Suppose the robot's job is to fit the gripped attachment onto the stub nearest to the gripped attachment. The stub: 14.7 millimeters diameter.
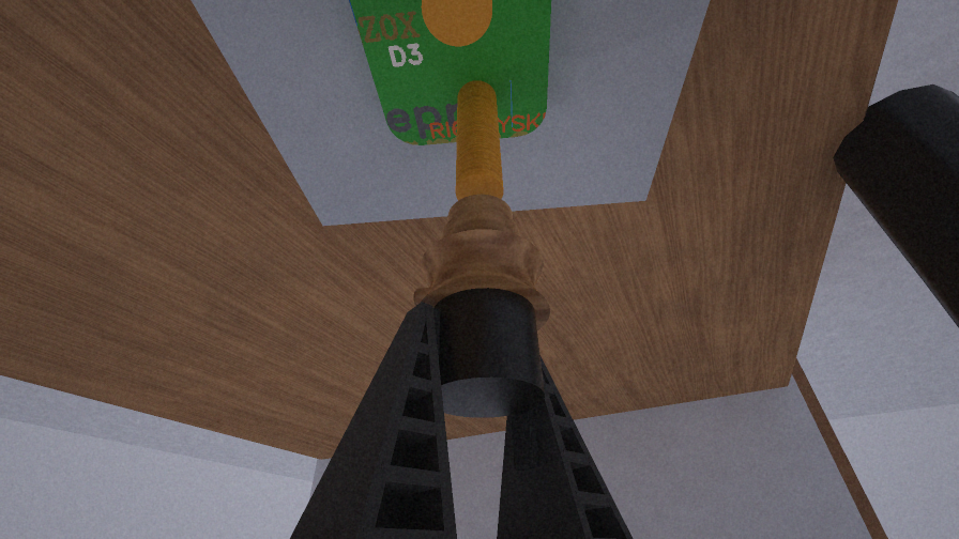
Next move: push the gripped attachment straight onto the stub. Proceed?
Yes. It's lined up and straight, so guide it straight on.
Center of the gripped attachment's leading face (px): (480, 217)
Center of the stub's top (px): (479, 192)
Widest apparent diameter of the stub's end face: 48 px
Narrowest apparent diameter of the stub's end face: 35 px
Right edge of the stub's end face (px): (503, 192)
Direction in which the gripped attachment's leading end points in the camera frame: [-0.02, -0.80, 0.59]
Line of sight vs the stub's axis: 43°
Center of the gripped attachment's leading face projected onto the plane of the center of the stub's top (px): (479, 192)
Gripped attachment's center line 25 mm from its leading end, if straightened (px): (482, 289)
